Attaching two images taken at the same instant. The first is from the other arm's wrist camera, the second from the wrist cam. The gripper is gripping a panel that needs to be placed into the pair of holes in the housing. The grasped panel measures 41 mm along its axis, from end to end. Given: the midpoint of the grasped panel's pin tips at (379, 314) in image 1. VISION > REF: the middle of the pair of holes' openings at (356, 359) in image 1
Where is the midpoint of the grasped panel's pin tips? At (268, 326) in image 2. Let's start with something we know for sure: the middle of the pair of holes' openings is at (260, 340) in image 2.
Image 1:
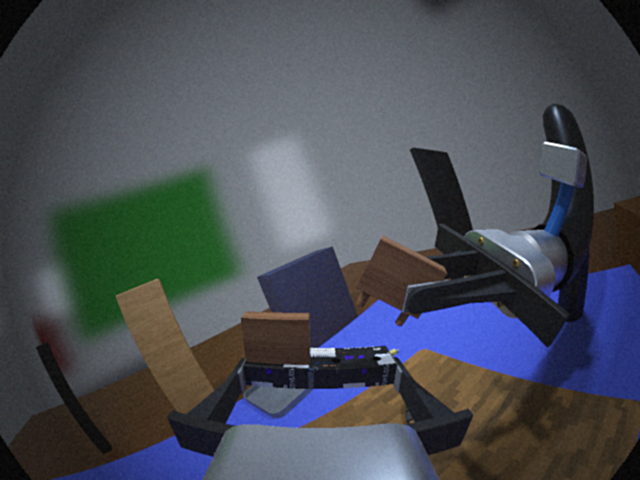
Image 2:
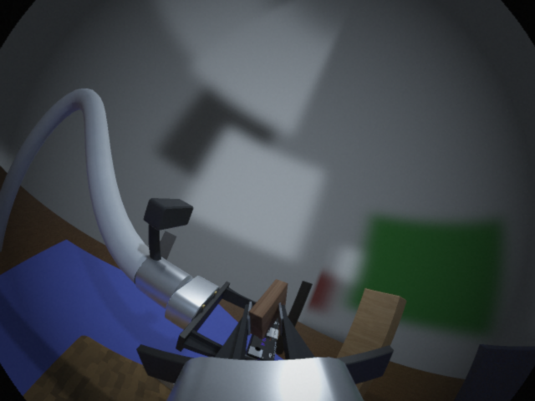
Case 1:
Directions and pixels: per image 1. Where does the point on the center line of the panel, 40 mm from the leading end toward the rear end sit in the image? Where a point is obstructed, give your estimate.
(414, 254)
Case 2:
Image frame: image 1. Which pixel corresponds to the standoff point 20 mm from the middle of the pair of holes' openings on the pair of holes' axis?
(358, 331)
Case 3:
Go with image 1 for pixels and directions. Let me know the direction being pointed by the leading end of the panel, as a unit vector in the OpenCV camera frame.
[-0.36, 0.87, 0.34]
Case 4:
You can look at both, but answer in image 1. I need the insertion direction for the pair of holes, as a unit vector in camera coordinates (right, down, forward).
[0.00, 1.00, 0.07]
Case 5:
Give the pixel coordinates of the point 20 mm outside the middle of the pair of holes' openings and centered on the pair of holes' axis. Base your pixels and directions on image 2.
(267, 327)
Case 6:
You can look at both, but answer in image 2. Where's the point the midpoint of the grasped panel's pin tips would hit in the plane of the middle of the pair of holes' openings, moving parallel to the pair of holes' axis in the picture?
(257, 348)
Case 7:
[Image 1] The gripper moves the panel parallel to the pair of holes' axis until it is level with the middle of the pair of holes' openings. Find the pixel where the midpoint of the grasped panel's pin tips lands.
(375, 359)
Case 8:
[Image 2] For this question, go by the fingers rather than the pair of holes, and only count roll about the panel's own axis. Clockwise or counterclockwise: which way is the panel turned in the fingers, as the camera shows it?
clockwise
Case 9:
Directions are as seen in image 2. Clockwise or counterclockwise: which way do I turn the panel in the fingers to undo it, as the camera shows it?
counterclockwise
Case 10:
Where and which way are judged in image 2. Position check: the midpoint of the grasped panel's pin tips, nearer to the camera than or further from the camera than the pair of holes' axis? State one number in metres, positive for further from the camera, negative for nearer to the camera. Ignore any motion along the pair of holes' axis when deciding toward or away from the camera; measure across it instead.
-0.0117
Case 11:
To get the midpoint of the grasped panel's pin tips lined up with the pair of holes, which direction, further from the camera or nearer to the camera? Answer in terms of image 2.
further
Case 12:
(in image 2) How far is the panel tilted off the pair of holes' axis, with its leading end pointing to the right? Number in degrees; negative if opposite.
13
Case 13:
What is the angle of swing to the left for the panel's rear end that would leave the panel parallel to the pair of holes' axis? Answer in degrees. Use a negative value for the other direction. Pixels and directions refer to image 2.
-13
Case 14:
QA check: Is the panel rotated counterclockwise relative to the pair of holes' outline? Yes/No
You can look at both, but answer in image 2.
No
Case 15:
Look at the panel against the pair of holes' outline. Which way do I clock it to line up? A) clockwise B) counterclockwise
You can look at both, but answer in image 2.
B
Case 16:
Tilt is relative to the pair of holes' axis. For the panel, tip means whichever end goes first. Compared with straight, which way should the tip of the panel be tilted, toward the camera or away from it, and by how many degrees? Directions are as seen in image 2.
Toward the camera, 24°
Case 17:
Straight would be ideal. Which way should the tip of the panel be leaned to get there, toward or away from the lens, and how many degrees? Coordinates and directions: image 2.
Toward the lens, 24°
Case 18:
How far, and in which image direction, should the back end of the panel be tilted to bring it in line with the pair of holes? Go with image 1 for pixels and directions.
24° to the left
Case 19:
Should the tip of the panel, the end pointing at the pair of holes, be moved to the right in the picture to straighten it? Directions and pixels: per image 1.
Yes
